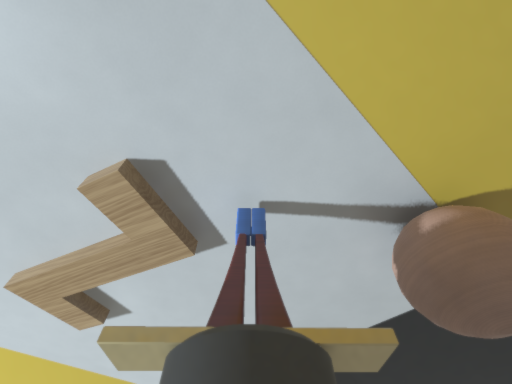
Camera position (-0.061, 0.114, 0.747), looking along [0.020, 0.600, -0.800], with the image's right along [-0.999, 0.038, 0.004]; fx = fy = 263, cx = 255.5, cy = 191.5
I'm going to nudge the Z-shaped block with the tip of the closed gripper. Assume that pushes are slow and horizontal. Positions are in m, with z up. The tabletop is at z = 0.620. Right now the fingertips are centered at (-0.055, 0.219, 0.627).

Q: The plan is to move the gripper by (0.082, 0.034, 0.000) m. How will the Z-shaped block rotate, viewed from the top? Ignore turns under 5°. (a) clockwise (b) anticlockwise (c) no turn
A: c

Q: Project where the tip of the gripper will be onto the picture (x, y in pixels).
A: (134, 254)

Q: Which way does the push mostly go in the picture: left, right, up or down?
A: left

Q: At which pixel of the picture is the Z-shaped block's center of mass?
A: (97, 265)

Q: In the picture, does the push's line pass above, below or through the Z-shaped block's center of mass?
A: Through it

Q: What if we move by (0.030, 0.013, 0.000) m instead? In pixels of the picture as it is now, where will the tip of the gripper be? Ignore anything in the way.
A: (205, 230)

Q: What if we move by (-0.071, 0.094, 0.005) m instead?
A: (345, 303)

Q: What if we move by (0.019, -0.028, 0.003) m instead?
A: (212, 178)

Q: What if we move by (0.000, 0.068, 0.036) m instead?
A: (255, 329)
